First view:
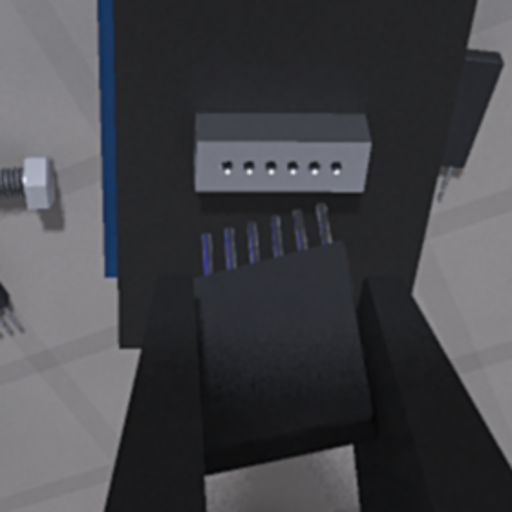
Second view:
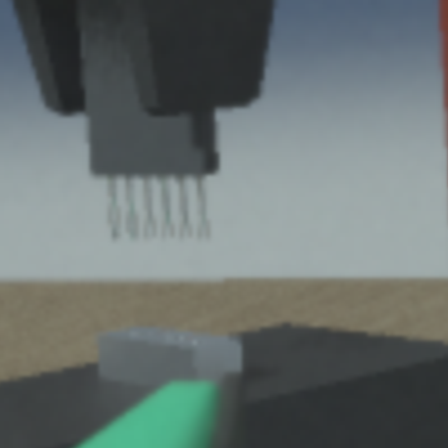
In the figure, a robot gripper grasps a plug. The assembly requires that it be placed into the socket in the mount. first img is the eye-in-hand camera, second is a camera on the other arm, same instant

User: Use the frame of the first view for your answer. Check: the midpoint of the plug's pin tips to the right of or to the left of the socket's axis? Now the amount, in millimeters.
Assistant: left, 2.8 mm
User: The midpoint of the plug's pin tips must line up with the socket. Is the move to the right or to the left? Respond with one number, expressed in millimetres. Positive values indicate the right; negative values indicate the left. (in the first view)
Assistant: 2.8
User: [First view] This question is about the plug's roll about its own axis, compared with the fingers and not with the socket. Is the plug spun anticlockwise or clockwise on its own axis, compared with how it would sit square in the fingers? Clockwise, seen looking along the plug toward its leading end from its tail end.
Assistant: anticlockwise
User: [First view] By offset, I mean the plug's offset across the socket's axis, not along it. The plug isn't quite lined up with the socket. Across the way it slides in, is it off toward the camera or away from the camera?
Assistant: toward
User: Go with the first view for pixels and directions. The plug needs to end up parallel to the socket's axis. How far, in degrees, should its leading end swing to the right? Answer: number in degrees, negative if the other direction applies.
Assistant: 0
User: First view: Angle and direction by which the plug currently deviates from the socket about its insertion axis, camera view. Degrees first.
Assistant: 20° counterclockwise
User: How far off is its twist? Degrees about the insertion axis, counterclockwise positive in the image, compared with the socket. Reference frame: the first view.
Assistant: +20
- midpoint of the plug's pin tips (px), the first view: [263, 221]
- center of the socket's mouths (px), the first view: [281, 167]
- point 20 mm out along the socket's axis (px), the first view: [297, 284]
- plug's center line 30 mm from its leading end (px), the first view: [285, 439]
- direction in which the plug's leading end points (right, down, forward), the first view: [0.00, -0.70, 0.71]
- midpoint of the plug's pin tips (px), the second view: [159, 238]
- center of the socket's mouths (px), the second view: [167, 336]
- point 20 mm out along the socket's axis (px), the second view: [155, 176]
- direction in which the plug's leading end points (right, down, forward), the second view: [0.07, 0.99, 0.13]
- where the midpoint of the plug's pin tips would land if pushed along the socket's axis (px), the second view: [167, 342]
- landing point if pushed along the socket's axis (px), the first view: [255, 149]
